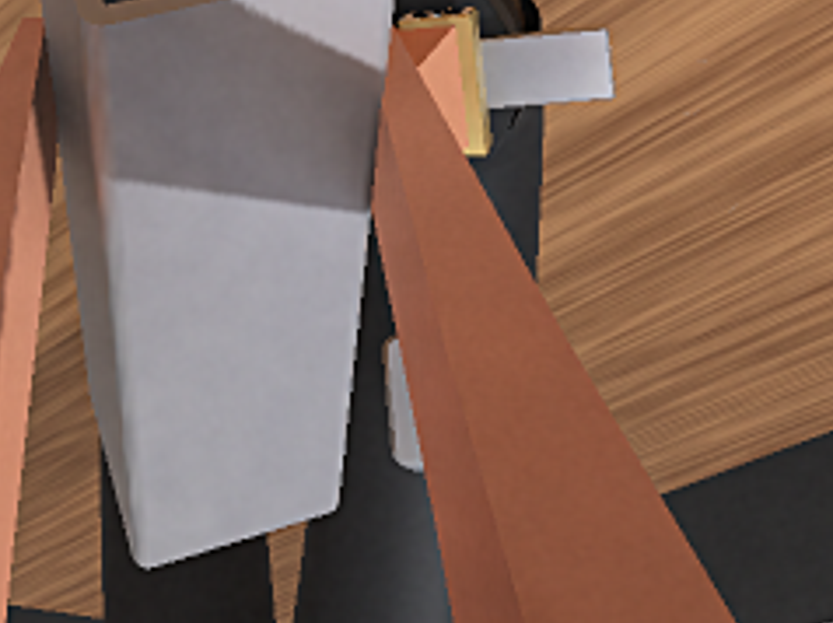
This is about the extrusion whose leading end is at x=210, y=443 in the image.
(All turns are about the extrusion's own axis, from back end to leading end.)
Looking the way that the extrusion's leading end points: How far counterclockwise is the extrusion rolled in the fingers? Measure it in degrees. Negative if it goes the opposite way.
15
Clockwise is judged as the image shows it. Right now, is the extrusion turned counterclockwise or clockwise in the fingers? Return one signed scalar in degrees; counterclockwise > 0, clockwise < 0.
15
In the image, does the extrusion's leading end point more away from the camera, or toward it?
Away
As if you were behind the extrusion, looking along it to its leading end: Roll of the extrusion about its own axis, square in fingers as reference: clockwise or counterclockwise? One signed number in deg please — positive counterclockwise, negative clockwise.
15
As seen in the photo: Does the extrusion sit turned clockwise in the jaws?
No
